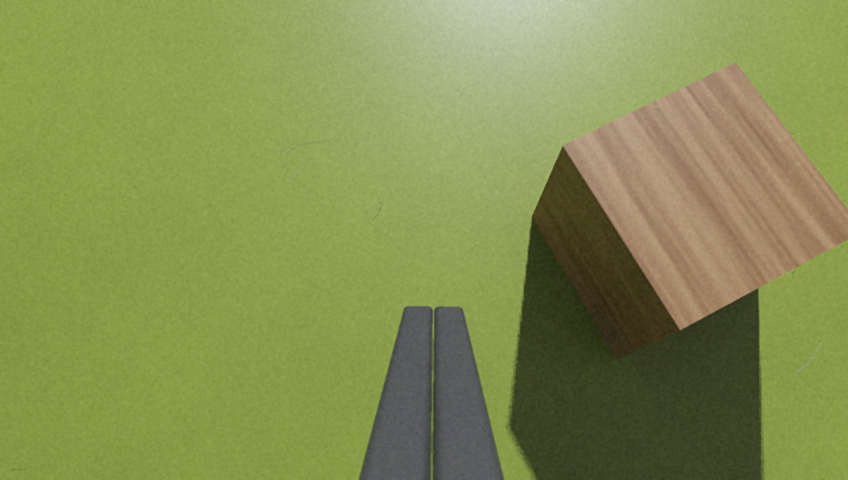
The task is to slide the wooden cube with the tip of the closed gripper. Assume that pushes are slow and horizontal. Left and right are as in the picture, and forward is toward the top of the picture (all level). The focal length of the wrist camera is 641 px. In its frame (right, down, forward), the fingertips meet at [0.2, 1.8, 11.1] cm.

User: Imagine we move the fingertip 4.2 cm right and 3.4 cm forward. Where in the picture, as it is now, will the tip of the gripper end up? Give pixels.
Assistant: [655, 162]

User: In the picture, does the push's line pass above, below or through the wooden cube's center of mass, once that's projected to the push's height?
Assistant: Above it

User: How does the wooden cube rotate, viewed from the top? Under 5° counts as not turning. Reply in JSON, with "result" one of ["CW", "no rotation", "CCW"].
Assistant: {"result": "CW"}

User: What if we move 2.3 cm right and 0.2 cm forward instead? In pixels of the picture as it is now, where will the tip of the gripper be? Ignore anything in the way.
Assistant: [567, 328]

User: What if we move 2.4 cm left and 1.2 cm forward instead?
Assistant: [297, 275]

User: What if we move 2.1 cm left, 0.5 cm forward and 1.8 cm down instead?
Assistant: [327, 329]

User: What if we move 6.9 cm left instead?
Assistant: [35, 342]
